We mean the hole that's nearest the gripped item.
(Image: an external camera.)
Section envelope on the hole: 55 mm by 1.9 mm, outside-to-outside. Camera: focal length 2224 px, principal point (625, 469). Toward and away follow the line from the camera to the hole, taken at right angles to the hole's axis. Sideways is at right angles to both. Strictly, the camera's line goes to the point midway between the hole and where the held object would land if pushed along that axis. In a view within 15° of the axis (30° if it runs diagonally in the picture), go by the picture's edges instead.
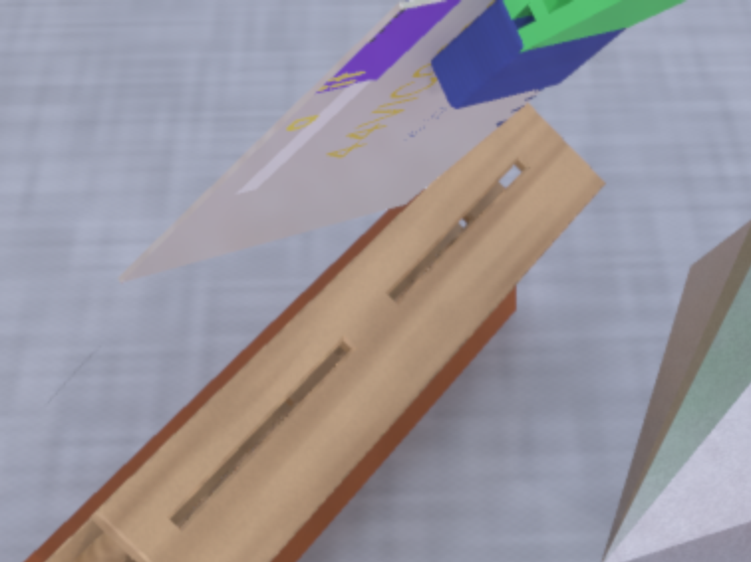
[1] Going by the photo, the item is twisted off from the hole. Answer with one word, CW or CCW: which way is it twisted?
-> CW
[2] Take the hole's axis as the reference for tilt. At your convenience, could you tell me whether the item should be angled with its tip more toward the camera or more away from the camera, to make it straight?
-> Toward
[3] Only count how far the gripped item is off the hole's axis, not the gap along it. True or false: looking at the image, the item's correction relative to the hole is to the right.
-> True
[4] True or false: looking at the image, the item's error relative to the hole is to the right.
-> False
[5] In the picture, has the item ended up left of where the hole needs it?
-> Yes
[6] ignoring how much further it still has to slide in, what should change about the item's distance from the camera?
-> make it closer
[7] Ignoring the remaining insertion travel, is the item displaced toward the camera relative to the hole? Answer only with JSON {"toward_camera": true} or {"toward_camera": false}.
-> {"toward_camera": false}
